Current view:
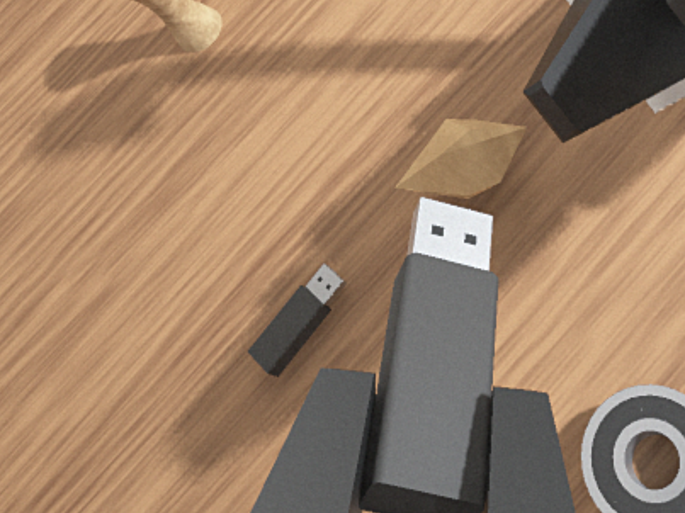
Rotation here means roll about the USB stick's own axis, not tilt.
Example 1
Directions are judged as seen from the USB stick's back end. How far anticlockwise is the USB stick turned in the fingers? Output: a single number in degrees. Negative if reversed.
-14.2
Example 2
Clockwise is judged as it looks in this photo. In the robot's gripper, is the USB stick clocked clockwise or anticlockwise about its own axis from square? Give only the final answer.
clockwise
